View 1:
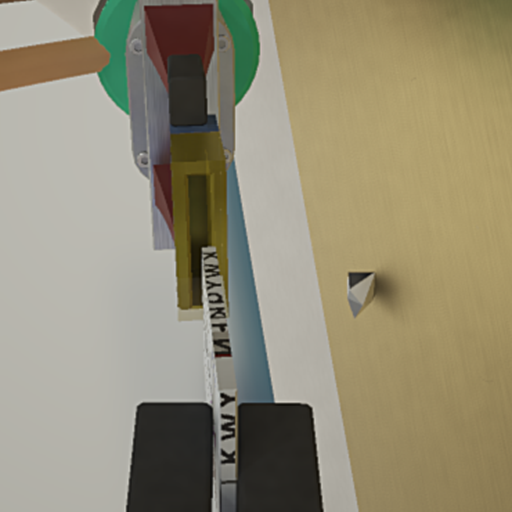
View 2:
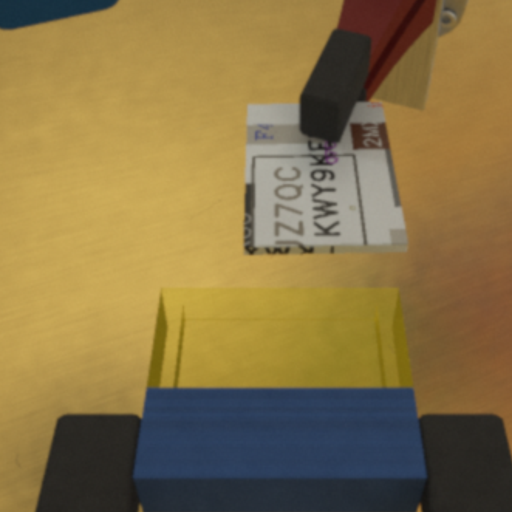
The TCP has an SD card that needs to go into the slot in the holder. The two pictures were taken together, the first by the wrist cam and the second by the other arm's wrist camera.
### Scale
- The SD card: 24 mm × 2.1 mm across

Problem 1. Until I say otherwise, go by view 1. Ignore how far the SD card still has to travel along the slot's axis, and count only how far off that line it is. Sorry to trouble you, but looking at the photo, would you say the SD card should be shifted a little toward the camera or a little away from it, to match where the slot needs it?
toward
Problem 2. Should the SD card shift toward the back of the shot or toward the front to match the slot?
Toward the front
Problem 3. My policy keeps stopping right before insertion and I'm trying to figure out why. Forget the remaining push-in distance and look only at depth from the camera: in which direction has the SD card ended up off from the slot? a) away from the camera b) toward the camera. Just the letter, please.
a
